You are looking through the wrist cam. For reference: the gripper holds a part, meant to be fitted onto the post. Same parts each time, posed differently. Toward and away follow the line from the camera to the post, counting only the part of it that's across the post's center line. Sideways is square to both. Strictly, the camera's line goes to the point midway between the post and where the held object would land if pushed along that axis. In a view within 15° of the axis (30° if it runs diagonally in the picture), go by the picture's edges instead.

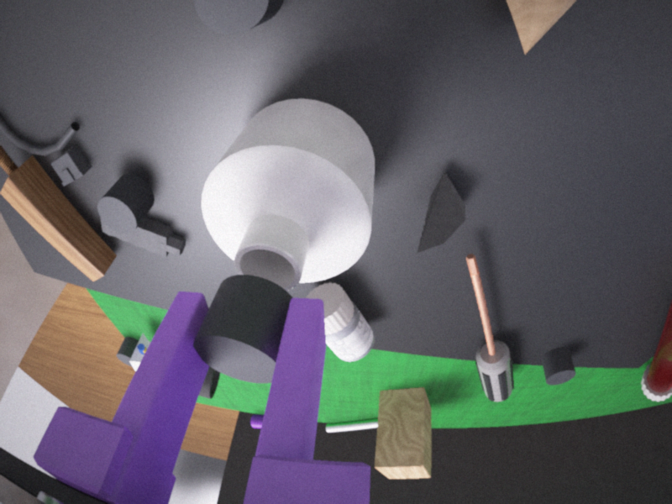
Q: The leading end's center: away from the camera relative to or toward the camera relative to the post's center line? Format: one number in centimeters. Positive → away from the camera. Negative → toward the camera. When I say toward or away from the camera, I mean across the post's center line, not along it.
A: 0.41
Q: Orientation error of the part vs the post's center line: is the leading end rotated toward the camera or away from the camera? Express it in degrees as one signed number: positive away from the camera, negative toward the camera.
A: -1.2
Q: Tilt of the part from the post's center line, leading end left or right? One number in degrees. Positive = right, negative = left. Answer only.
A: 2.6
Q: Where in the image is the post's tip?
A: [267, 270]
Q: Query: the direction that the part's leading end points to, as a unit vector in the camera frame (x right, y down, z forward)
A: [0.16, -0.69, 0.70]

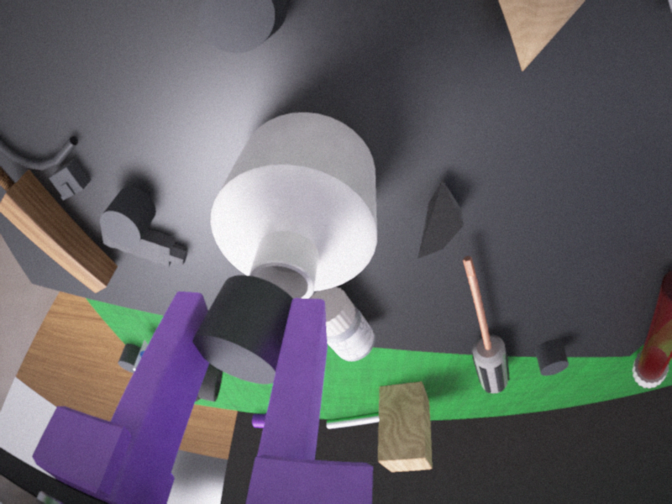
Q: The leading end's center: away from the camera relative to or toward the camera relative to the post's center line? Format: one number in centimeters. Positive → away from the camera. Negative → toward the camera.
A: -0.15
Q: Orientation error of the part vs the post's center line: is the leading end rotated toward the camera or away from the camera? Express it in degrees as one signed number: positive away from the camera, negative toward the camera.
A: -4.0
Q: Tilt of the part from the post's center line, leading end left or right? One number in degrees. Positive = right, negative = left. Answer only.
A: 10.2
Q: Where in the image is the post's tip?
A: [281, 284]
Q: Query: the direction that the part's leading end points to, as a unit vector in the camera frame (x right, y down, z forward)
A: [0.26, -0.70, 0.67]

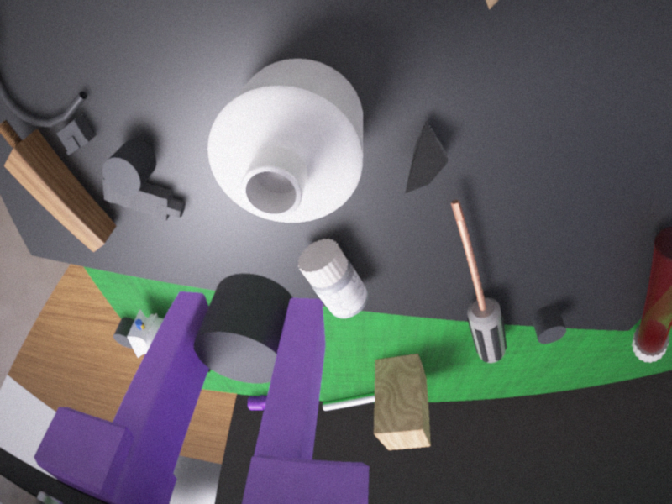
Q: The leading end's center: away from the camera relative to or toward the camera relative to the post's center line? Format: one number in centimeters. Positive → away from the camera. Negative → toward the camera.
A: 1.31
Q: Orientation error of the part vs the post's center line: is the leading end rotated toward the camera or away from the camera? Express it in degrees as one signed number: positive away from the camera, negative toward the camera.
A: 2.7
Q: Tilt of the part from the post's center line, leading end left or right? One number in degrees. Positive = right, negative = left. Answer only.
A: 2.3
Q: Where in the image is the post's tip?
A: [270, 193]
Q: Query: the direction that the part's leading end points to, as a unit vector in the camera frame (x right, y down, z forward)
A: [0.09, -0.65, 0.75]

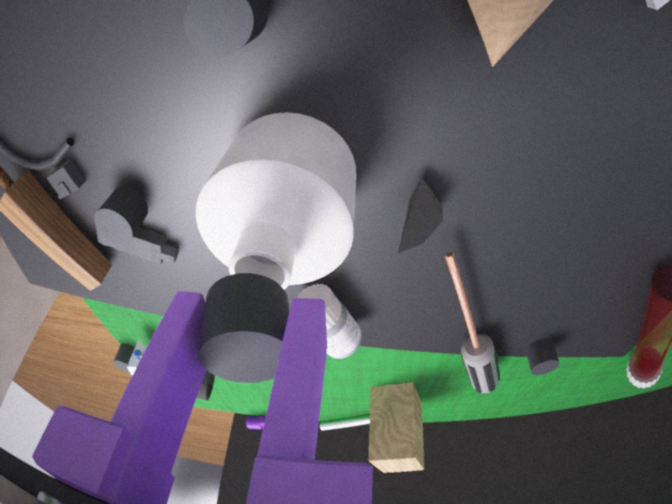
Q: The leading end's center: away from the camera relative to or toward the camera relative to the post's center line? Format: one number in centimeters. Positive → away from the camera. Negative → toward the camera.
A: -0.24
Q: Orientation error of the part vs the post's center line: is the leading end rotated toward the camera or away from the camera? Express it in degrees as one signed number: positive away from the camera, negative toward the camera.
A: 7.9
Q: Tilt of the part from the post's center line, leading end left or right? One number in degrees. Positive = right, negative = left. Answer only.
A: -10.3
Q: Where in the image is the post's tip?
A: [259, 274]
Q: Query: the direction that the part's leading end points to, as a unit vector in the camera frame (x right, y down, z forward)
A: [-0.15, -0.64, 0.75]

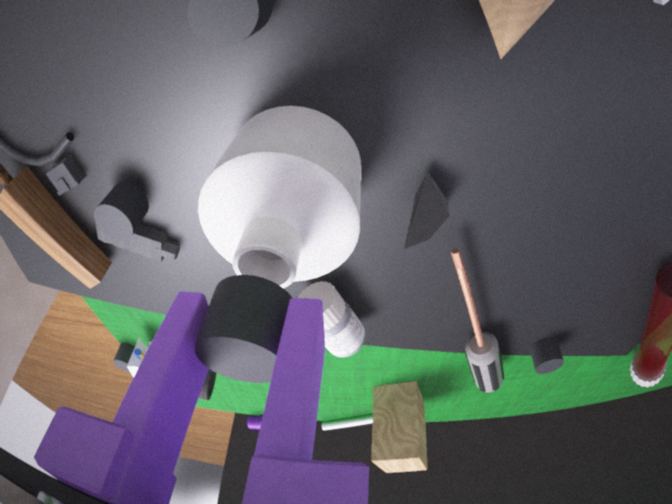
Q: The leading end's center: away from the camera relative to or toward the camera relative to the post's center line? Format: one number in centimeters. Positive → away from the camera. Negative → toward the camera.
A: 0.00
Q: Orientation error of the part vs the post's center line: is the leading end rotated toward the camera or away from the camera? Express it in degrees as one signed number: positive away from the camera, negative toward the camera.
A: 0.0
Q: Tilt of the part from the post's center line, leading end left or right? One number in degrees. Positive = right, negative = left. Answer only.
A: 0.0
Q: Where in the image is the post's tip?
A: [263, 269]
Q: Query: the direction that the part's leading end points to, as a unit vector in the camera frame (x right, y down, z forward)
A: [0.07, -0.70, 0.72]

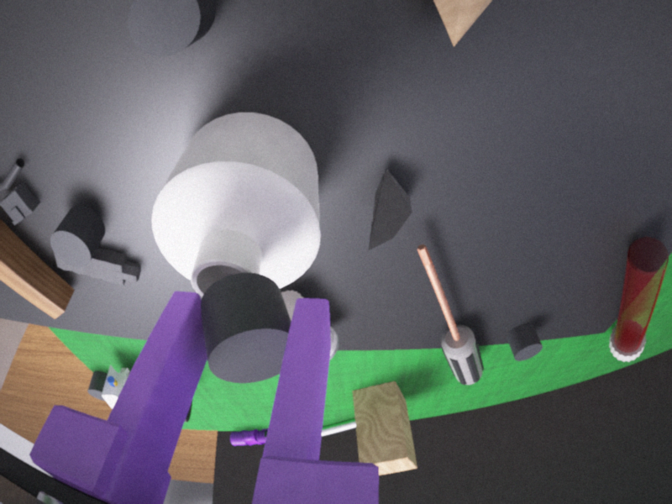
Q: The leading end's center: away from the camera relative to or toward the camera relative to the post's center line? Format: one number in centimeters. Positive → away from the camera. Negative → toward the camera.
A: 0.06
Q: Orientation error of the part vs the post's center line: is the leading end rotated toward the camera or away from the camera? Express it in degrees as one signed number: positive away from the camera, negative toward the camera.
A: 6.9
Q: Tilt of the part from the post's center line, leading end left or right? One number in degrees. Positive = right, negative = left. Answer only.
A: -15.1
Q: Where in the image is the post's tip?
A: [223, 285]
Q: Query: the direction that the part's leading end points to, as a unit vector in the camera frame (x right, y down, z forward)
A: [-0.34, -0.62, 0.70]

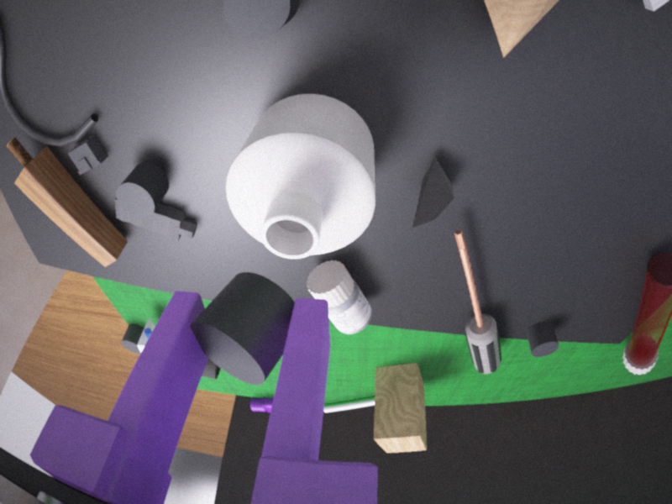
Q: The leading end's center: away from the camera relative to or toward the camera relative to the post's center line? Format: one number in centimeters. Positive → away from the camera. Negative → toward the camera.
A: -0.10
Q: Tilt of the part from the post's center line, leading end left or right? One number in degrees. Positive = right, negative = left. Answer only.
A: 21.7
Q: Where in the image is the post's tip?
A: [289, 238]
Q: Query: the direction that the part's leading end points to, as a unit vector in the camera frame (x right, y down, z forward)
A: [0.43, -0.59, 0.68]
